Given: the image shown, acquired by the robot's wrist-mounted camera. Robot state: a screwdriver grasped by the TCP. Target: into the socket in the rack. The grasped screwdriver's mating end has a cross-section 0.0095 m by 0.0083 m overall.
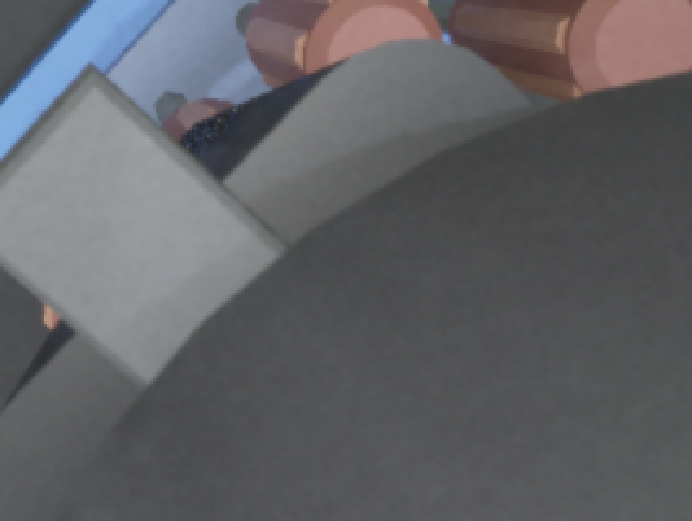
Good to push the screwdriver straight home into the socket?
Yes. It's lined up and straight, so guide it straight in.
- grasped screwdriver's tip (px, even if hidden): [171, 109]
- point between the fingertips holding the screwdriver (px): [250, 208]
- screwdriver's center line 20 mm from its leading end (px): [180, 120]
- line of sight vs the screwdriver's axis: 11°
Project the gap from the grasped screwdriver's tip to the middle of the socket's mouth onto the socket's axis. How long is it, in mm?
Unclear when looking along the axis: probably 0 to 12 mm. A side view would settle it.
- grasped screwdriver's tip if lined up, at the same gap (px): [172, 109]
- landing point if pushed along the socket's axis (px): [170, 108]
